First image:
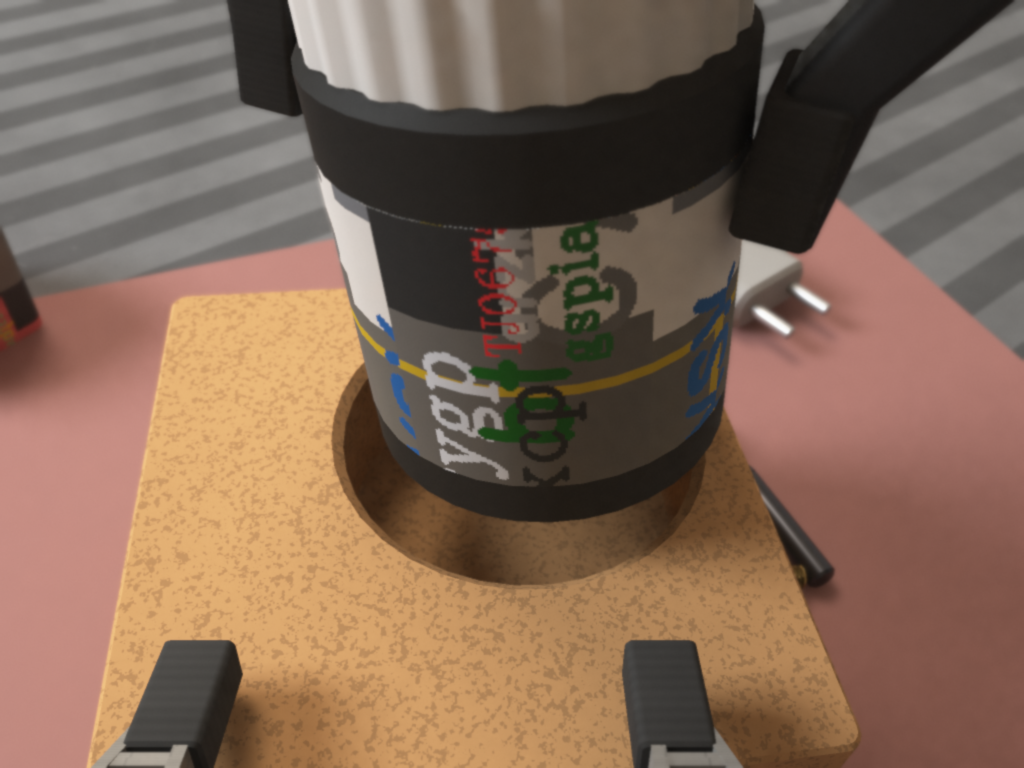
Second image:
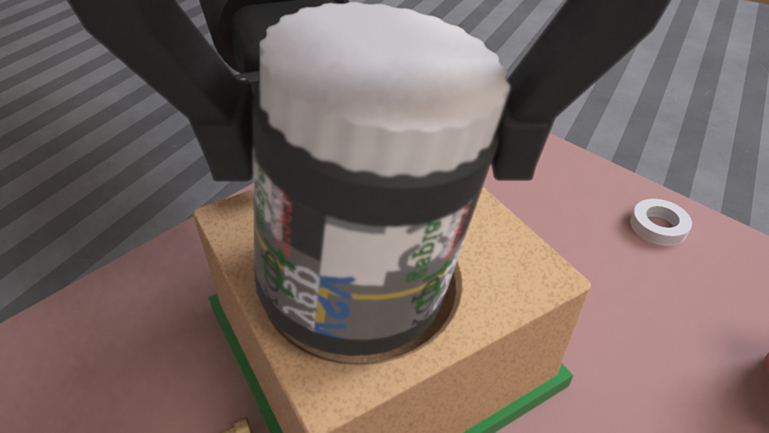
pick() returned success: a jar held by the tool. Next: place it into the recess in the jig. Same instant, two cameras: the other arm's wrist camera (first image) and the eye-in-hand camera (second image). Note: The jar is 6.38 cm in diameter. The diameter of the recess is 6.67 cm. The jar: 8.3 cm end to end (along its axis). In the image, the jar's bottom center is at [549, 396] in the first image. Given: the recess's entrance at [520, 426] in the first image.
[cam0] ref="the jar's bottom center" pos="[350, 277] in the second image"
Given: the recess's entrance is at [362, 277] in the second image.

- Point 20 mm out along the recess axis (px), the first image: [526, 350]
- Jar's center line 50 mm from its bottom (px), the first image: [533, 153]
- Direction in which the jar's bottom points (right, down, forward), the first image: [0.08, 0.74, 0.66]
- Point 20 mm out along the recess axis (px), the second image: [360, 238]
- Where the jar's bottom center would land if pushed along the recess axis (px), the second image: [351, 288]
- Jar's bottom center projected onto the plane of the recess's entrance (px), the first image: [547, 416]
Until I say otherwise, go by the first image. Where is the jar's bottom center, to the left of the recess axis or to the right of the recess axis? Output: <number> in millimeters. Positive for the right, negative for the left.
5.0
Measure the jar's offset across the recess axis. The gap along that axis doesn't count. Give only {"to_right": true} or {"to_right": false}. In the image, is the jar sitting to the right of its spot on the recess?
{"to_right": true}
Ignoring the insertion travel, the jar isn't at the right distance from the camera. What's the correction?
Bring it closer to the camera.
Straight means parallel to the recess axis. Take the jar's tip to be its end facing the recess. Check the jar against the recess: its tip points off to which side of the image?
Right
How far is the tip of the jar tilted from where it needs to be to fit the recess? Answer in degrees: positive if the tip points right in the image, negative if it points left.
+8°
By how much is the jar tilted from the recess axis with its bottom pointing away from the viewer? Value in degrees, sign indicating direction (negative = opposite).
-3
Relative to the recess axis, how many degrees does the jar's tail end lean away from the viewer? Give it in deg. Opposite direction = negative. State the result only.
3
